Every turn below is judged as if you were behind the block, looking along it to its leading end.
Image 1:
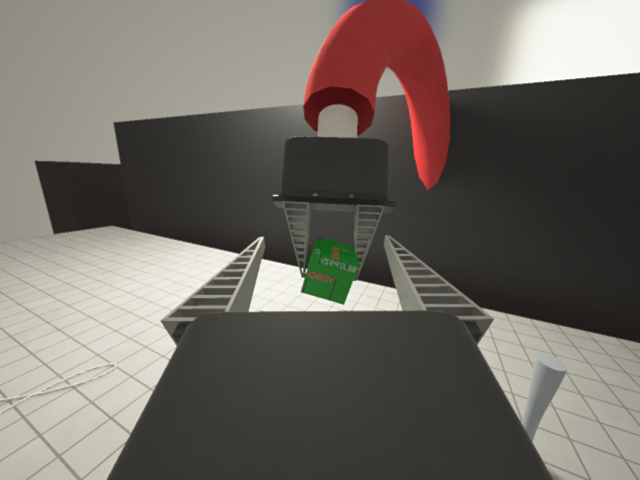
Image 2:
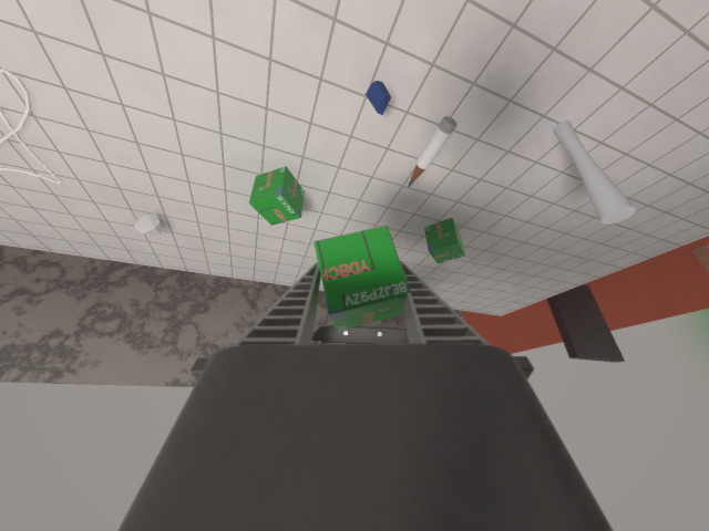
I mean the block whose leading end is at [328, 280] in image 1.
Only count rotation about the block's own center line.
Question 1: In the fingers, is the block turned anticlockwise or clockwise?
anticlockwise
